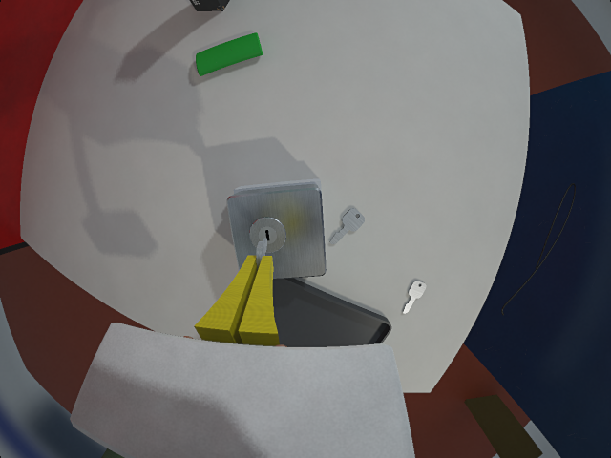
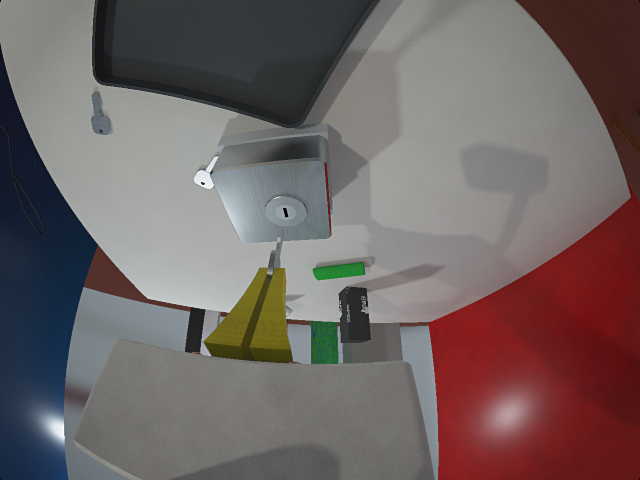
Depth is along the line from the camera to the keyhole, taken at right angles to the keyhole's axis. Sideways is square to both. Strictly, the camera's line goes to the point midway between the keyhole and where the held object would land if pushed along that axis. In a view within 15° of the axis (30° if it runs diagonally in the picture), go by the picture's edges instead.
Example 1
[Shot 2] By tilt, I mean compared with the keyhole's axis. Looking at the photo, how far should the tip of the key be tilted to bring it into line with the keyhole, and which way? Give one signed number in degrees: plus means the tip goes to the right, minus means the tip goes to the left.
-3.3°
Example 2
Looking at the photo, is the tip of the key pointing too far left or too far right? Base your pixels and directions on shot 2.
It's pointing too far right.
